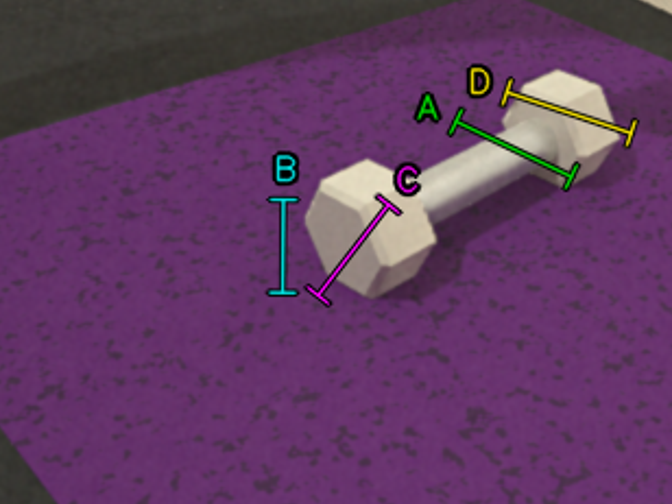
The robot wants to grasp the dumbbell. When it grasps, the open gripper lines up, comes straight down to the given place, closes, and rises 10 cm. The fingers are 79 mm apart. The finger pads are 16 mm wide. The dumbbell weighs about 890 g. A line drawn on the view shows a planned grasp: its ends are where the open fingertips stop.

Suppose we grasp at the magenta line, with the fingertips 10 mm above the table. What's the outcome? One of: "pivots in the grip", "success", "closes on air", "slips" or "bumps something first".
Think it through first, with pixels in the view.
Open fingertips: (318, 295) and (388, 204)
Way in: clear.
The fingers overlap it by 39 mm from their tips.
Width at the pads: 41 mm
Once gripped, the pads press on it about 10° from head-on.
Weight: about 890 g
Center of mass: (472, 175), 66 mm horizontally from the middle of where it's gripped
That's more twist than the pads can resist.
Answer: pivots in the grip
